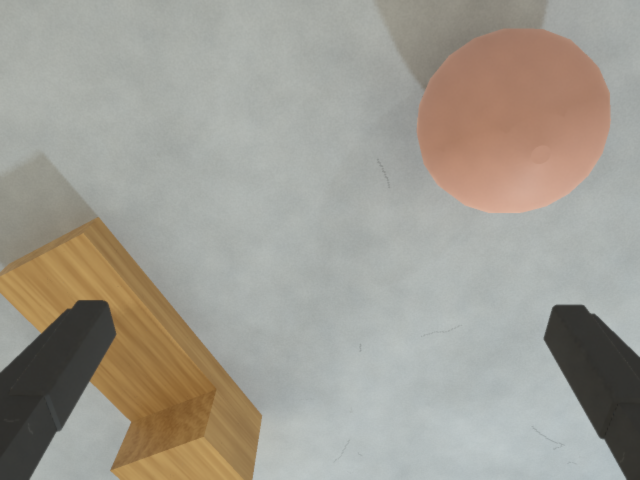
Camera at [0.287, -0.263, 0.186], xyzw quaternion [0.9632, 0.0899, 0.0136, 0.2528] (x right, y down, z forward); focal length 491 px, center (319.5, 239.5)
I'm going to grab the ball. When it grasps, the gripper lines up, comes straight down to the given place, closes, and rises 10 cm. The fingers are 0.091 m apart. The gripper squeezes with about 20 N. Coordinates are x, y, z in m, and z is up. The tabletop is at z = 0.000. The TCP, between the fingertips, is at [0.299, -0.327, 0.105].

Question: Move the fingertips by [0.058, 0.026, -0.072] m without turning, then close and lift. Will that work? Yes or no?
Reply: Yes

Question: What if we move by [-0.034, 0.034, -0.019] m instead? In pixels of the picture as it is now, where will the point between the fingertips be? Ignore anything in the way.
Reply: [197, 105]

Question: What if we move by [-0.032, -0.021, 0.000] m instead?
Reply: [169, 368]

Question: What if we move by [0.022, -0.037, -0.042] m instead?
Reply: [373, 335]

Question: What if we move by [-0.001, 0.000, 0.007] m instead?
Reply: [322, 341]

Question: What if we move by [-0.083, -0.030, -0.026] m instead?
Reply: [11, 297]

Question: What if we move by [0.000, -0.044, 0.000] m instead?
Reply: [295, 455]
